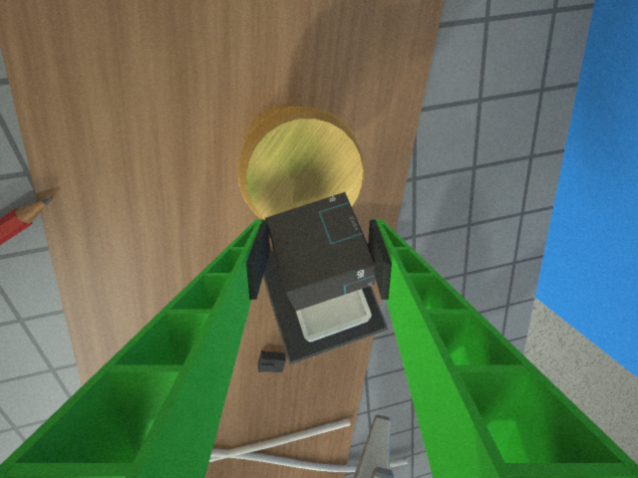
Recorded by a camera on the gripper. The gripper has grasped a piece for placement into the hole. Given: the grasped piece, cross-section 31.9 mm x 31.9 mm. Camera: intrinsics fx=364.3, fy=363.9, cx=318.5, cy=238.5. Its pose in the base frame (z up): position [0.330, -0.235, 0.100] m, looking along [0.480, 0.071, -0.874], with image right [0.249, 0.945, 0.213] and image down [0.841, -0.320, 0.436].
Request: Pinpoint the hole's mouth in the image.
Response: [327, 296]
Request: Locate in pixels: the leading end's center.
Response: [323, 262]
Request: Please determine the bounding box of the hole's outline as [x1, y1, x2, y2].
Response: [290, 259, 366, 335]
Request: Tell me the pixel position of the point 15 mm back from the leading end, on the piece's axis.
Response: [319, 246]
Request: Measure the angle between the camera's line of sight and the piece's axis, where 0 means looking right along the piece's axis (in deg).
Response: 23.9
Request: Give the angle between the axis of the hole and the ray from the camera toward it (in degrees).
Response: 9.6
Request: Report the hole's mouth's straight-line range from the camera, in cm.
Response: 21.6 cm
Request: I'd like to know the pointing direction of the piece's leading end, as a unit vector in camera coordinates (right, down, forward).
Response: [0.10, 0.45, 0.89]
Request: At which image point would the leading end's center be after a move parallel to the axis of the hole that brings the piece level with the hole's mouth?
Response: [326, 292]
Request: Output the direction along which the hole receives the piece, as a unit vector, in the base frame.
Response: [0.73, 0.00, -0.68]
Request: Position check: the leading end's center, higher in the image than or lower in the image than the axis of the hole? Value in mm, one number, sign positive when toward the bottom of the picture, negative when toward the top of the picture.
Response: -2.1
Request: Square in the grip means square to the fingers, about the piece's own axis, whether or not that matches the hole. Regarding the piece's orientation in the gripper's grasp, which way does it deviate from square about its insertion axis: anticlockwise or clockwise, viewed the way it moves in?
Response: Anticlockwise
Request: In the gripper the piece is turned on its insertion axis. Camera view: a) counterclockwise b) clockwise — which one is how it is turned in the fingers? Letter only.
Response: a
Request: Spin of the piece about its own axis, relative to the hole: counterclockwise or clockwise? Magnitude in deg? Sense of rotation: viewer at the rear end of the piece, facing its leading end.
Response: 0.9 degrees clockwise
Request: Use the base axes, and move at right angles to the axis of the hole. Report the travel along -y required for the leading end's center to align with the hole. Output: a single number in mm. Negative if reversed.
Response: -0.2
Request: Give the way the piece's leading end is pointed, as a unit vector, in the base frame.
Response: [0.83, 0.02, -0.56]
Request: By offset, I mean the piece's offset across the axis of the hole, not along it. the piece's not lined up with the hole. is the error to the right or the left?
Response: to the left
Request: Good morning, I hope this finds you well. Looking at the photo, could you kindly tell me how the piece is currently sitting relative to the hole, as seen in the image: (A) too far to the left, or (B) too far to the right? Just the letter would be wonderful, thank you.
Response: A
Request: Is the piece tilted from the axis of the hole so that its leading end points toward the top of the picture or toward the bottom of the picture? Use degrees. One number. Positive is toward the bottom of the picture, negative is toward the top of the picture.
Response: 8.5
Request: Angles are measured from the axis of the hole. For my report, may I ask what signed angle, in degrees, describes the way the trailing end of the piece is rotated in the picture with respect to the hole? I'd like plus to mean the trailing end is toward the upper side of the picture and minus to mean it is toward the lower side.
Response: +8.5°
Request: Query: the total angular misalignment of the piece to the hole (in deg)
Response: 9.3
